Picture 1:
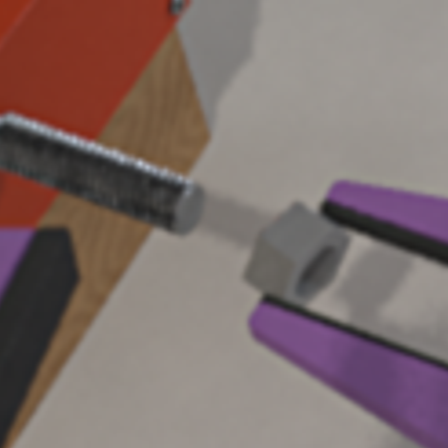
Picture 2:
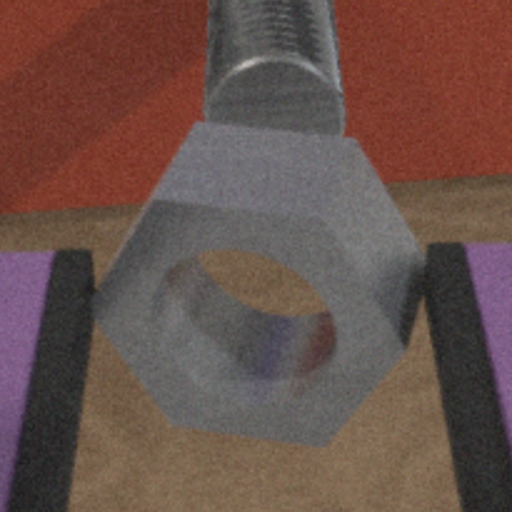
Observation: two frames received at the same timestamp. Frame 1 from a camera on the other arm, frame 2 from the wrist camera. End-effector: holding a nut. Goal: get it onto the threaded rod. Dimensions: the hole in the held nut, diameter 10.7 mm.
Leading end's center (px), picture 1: (278,243)
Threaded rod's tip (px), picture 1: (191,210)
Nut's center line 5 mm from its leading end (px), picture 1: (300,260)
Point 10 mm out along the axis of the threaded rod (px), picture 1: (243,230)
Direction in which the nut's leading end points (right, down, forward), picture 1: [-0.79, -0.57, 0.22]
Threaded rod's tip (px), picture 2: (274,123)
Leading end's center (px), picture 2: (278,243)
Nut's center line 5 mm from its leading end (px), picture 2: (258,292)
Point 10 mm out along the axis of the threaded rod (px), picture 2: (277,191)
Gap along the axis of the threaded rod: 17 mm
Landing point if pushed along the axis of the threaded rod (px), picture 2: (274,123)
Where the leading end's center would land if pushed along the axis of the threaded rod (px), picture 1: (191,210)
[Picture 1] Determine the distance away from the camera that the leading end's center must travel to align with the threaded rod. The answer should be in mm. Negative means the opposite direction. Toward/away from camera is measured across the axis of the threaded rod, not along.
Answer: 0
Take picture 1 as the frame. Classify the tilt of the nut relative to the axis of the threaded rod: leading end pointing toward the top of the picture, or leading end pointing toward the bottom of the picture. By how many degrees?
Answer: 15° up
